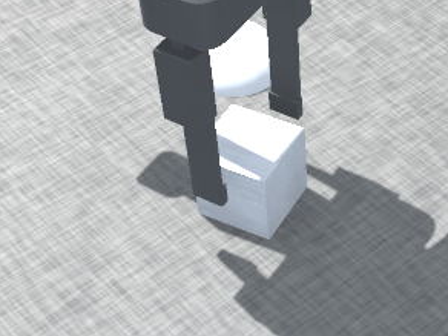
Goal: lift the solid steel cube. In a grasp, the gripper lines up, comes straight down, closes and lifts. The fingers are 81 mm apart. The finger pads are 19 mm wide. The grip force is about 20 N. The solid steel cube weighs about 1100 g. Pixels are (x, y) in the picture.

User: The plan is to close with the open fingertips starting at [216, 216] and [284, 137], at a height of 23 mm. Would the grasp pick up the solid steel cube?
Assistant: Yes.
